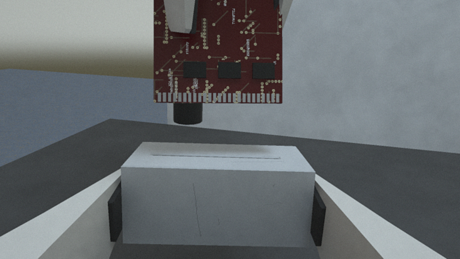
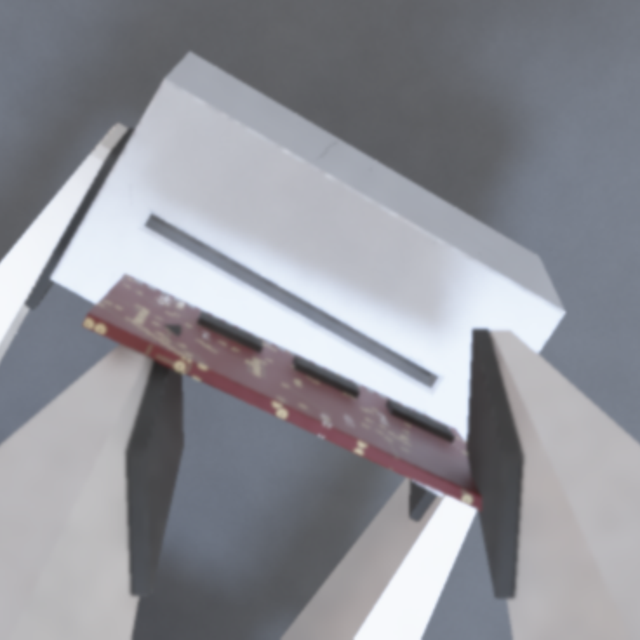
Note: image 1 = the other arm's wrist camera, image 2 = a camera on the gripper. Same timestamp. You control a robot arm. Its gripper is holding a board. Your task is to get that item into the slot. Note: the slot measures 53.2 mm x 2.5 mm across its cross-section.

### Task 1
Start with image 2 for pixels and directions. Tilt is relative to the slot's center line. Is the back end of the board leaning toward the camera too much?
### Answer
Yes

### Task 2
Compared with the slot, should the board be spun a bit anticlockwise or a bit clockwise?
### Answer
clockwise

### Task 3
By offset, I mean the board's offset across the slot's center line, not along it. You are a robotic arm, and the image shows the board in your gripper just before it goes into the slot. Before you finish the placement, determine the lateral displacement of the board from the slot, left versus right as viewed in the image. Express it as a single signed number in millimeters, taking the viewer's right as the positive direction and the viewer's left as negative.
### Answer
+1 mm

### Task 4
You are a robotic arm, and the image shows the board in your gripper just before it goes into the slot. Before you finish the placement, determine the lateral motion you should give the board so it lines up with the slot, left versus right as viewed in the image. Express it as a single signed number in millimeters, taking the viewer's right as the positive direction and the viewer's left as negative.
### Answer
-1 mm

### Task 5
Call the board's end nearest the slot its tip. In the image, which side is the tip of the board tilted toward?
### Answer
Left

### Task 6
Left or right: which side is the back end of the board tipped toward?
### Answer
Right

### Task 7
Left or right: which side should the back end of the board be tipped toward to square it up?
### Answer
Left

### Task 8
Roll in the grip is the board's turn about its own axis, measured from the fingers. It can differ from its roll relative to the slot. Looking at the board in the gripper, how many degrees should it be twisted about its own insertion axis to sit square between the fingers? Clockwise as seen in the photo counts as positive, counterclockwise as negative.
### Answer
-25°
